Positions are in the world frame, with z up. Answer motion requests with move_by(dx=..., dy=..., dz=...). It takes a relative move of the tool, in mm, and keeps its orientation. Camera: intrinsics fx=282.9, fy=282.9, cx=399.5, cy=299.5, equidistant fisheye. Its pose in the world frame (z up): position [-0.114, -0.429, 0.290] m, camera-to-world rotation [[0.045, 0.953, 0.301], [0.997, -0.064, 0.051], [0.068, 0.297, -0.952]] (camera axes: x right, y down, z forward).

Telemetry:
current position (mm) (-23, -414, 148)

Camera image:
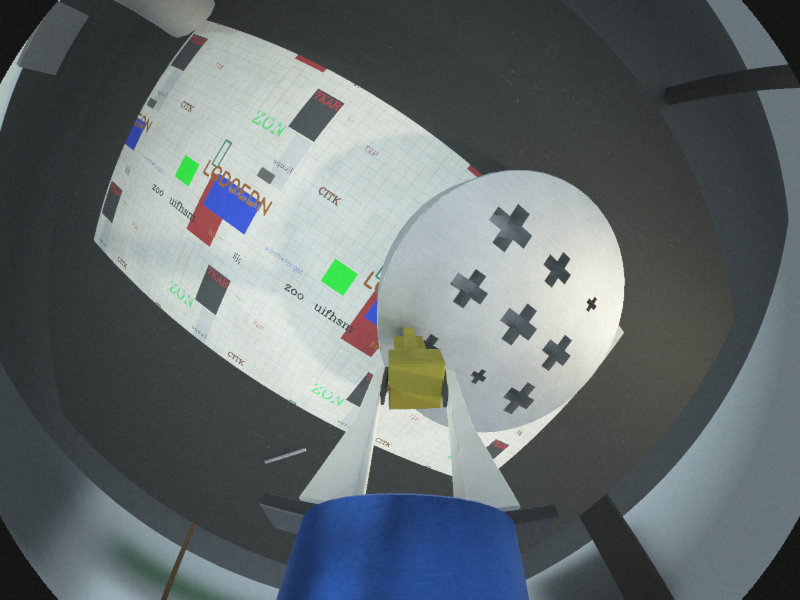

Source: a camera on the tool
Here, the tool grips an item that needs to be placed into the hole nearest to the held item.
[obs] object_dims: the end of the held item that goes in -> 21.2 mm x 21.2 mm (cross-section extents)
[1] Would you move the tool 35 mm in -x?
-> move_by(dx=-35, dy=0, dz=0)

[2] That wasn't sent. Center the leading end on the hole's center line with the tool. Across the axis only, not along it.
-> move_by(dx=11, dy=15, dz=0)
